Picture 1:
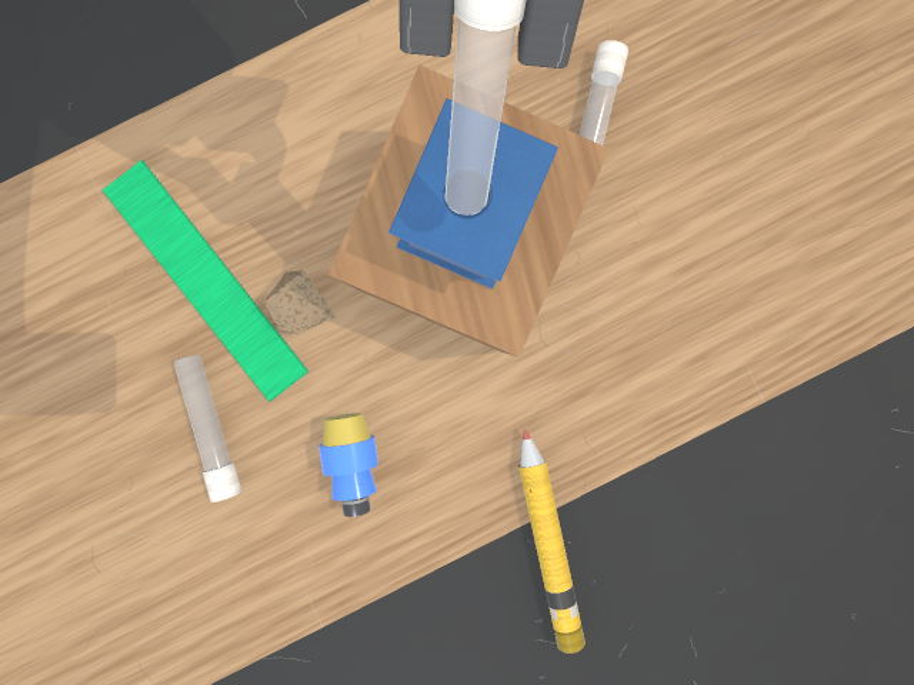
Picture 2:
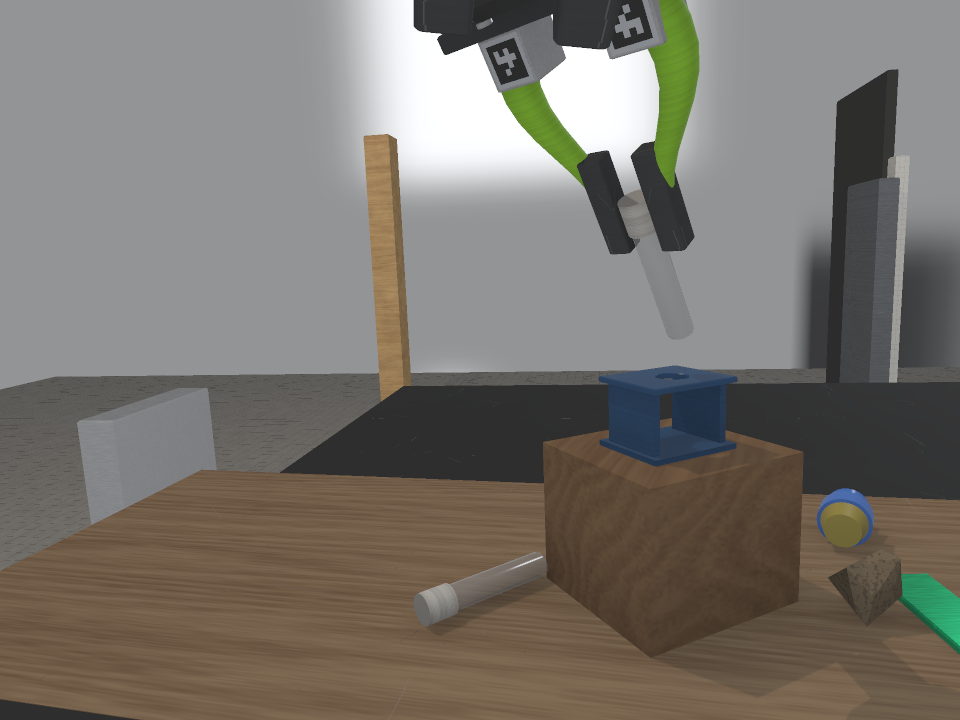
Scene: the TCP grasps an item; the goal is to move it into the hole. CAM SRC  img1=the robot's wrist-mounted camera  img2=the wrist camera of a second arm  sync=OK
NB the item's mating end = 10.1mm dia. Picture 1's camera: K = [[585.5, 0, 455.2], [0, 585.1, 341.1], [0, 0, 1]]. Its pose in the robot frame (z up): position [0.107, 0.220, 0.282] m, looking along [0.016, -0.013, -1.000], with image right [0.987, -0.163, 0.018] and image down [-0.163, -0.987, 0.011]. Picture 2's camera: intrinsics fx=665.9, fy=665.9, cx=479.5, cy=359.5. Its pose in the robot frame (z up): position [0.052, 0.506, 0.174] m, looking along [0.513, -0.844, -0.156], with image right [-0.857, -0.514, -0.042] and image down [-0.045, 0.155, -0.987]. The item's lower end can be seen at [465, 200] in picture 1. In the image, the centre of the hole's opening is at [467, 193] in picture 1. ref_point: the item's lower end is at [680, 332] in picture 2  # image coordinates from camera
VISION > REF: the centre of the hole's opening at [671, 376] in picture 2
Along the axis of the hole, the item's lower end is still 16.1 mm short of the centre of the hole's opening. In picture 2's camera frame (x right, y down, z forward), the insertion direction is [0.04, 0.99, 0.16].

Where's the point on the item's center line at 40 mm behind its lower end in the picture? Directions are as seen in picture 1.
[485, 41]

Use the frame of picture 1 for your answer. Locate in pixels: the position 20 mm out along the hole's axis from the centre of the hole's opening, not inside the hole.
[470, 172]

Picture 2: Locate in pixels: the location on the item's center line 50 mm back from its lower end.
[641, 218]

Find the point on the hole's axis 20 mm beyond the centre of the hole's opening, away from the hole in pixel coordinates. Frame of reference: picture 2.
[672, 323]

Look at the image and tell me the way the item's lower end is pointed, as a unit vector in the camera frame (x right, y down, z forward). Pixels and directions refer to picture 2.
[0.42, 0.77, 0.49]

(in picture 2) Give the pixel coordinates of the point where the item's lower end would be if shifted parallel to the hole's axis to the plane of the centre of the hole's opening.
[680, 373]

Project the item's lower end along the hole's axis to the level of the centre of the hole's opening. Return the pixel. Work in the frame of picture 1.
[463, 214]

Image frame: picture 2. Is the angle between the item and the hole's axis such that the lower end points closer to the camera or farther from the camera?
farther

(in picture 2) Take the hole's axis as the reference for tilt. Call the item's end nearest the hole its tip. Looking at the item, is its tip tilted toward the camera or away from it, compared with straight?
away

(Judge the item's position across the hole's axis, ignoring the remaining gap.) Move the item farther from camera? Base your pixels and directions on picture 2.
No

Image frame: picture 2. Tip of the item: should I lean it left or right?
Left.

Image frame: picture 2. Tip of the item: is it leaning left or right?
Right.

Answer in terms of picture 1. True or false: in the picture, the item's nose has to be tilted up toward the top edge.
True

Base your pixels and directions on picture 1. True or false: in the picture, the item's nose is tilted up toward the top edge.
False

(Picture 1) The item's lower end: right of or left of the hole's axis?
left

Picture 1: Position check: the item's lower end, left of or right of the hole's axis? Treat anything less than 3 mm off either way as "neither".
neither
